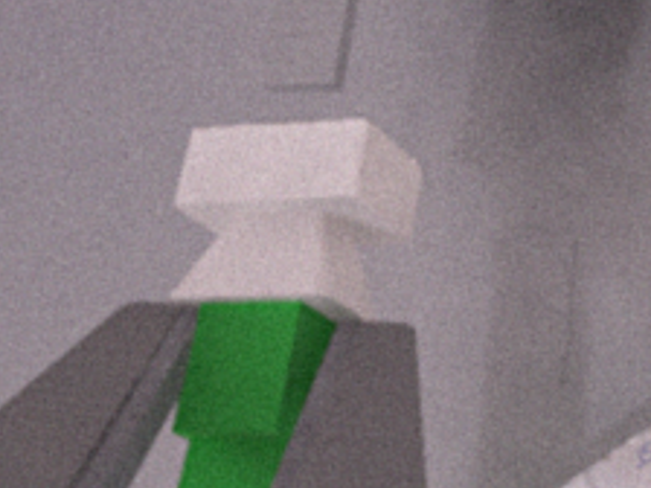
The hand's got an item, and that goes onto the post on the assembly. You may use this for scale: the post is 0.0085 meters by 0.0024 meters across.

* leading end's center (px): (309, 148)

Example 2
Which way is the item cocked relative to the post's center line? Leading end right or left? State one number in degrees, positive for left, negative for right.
-1

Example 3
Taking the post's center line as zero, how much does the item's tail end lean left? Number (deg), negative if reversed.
1
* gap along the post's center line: 6.5 mm
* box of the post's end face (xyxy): [259, 84, 342, 91]
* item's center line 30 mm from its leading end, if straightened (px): (255, 450)
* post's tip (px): (301, 88)

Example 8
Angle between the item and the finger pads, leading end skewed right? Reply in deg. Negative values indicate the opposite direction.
0

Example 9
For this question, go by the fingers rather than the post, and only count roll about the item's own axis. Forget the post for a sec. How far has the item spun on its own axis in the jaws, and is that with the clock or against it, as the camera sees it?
21 degrees against the clock

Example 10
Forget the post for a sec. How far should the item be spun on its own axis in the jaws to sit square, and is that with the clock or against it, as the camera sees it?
21 degrees with the clock

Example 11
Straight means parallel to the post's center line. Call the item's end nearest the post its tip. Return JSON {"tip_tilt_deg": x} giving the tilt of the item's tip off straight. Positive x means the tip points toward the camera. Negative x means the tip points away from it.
{"tip_tilt_deg": -8}

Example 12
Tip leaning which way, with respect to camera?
Away from the camera.

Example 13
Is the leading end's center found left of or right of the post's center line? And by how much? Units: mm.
right, 2.0 mm

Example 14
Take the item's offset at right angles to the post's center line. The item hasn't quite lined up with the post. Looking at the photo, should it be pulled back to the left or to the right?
It should be pulled back to the left.
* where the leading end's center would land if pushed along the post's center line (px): (320, 88)
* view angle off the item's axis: 70 deg
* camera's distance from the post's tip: 18.7 cm

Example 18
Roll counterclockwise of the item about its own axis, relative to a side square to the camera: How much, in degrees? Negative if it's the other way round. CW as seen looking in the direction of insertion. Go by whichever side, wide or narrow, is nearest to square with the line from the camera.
31
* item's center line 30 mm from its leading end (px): (248, 444)
